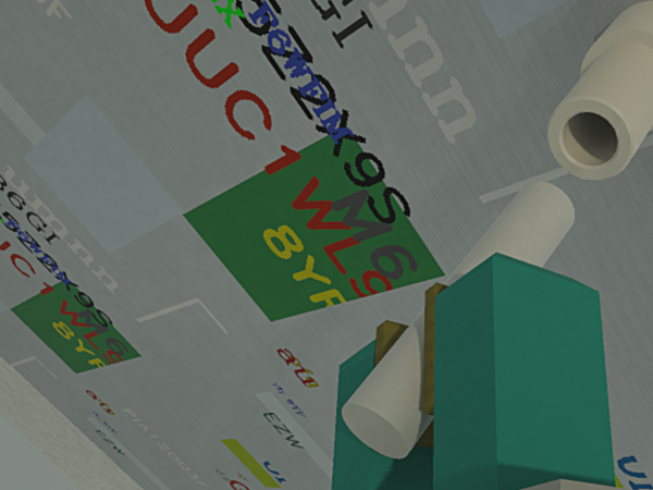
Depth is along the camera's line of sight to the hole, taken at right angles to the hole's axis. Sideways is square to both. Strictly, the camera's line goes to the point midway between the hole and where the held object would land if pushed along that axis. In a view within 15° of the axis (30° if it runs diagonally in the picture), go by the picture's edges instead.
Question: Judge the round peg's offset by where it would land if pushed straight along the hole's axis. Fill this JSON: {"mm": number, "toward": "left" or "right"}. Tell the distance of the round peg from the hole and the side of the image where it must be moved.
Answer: {"mm": 1, "toward": "left"}
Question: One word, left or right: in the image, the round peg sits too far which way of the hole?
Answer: right
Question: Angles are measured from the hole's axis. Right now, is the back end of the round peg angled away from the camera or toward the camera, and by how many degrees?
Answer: Away from the camera, 5 degrees
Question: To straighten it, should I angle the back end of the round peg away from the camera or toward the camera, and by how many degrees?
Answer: Toward the camera, 5 degrees
